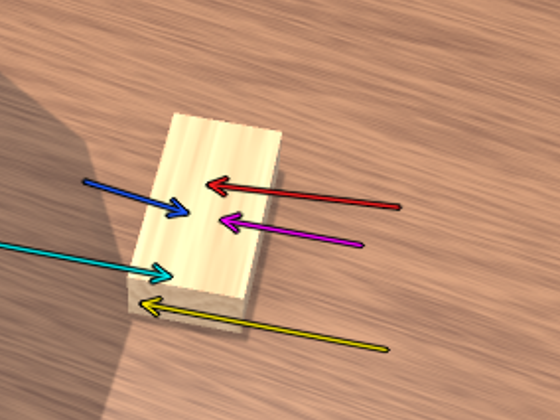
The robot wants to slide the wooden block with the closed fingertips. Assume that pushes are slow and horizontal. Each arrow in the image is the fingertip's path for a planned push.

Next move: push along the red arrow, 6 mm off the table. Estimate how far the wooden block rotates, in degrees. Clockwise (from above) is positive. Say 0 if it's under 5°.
-34
